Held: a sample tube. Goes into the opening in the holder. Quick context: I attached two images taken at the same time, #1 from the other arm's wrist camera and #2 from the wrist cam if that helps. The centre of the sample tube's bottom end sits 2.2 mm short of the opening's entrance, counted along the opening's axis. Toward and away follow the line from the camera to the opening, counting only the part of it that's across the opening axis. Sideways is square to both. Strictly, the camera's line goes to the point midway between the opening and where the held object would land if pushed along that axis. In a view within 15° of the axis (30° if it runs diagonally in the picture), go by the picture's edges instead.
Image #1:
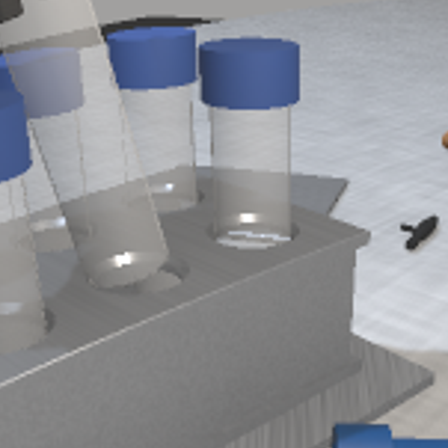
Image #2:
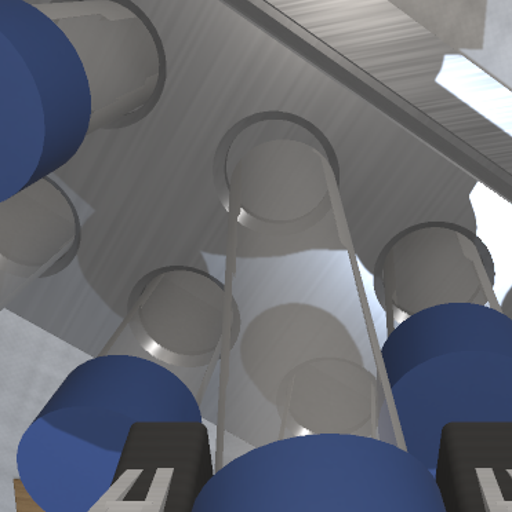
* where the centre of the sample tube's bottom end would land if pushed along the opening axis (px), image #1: (128, 274)
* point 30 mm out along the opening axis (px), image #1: (128, 158)
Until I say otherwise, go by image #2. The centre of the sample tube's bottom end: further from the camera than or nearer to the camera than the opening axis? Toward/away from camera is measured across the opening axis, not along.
further
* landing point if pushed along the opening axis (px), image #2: (284, 185)
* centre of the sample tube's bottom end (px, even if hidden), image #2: (283, 188)
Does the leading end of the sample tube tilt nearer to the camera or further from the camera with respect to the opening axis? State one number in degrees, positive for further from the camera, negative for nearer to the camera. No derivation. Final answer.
-5
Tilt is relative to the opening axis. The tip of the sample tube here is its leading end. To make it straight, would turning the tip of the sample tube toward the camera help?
No
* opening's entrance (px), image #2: (275, 175)
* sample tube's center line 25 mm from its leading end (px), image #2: (289, 251)
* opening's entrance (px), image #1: (137, 272)
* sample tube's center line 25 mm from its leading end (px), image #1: (98, 178)
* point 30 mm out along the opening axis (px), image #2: (252, 225)
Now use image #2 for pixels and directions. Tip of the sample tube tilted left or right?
Left
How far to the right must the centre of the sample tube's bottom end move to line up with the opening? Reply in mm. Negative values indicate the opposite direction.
-2.3
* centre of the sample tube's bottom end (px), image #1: (127, 266)
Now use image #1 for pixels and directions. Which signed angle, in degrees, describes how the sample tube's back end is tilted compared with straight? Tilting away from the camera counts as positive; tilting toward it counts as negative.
-5°
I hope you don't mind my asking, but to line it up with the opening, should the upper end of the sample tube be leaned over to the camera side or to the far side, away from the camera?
Far side
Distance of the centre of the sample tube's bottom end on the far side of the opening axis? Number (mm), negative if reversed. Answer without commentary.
-0.9
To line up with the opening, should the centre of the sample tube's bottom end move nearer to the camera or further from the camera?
further
